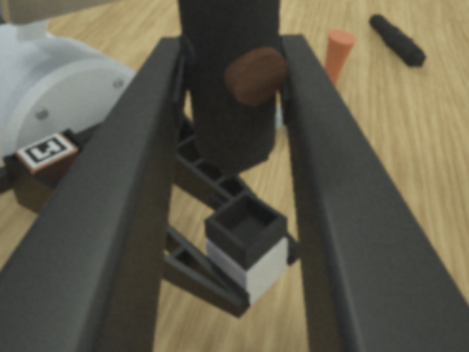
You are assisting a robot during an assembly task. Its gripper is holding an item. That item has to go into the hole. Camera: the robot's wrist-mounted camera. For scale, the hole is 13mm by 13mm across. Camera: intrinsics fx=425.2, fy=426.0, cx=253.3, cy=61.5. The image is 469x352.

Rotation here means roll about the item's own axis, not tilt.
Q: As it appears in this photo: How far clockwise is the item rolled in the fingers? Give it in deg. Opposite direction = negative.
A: -29
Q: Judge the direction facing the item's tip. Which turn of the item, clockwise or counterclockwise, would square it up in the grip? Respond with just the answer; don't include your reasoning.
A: counterclockwise
